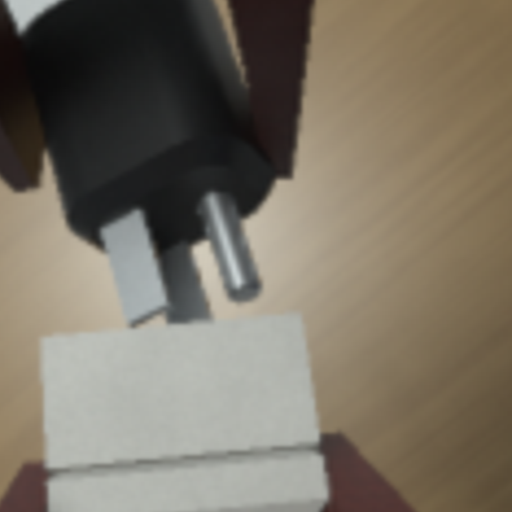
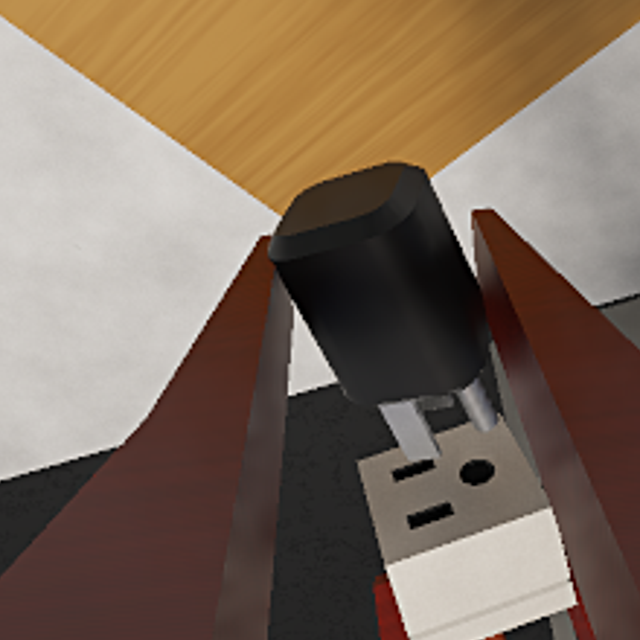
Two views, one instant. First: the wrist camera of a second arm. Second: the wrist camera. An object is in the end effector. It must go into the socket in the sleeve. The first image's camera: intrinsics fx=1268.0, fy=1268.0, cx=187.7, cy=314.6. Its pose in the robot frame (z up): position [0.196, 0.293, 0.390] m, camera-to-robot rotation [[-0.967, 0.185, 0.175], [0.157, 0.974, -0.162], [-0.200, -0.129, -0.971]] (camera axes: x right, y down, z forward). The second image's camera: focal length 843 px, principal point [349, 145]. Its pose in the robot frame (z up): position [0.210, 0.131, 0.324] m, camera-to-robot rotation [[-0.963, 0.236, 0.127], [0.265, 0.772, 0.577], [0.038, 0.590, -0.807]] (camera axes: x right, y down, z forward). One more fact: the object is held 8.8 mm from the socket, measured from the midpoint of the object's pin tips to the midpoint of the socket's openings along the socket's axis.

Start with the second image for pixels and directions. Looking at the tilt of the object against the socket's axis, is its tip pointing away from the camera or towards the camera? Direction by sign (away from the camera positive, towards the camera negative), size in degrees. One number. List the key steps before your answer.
If it were straight, the object would be seen about 52° from end-on
It's seen about 52° from end-on
Its back end leans 52 - 52 = 0°
=> 0
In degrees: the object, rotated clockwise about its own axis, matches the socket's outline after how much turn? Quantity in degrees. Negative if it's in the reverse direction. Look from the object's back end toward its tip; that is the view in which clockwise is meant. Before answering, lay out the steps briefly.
Across its tip, its midline runs from [417, 434] to [499, 422]
Matched to the socket, that would run from [418, 448] to [497, 408]
So it's rolled about 27° clockwise
=> -27
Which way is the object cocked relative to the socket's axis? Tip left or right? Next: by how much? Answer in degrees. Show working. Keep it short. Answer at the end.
Tip at [457, 428]
50 mm back along its center line: [343, 205]
If it were straight, that would be at [390, 186]
The difference has a component of 50.2 px left
At about 6.01 px/mm, that's 50.2 / 6.01 = 8.4 mm
Its back end leans asin(8.4 / 50) = 10° that way, so its tip points right
=> 10 degrees right
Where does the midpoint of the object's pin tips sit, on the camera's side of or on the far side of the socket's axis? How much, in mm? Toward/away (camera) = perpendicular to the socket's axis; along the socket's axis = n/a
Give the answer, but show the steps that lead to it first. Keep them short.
The second image: tip at [457, 428], socket at [447, 482]
The first image: tip at [207, 315], socket at [175, 373]
Let g be the gap along the axis, d the offset away from the second image's camera, and s the offset to the right in the second image
s ≈ 4.6 mm
In the second image it looks 8.4 mm out along the axis: 0.76 g + 0.65 d - 0.01 s = 8.4
In the first image it looks 7.1 mm out along the axis: 0.92 g - 0.4 d + 0.04 s = 7.1
Solving: g = 8.7 mm, d = 2.8 mm
=> 2.8 mm to the far side
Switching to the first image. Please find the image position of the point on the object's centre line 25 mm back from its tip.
[160, 159]
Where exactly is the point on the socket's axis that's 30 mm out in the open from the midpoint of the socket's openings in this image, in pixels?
[156, 172]
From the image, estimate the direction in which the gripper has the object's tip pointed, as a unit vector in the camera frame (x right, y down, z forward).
[0.26, 0.86, -0.43]
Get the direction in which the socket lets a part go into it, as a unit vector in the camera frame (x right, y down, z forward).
[0.09, 0.89, -0.44]
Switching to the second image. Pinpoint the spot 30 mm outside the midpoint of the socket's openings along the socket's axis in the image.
[408, 346]
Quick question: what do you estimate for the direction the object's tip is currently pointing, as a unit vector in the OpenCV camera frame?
[0.42, 0.85, 0.32]
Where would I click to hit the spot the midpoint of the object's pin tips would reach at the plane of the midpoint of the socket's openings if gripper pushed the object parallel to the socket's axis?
[468, 466]
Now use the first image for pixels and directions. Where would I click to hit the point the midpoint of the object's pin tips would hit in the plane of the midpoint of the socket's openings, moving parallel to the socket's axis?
[214, 376]
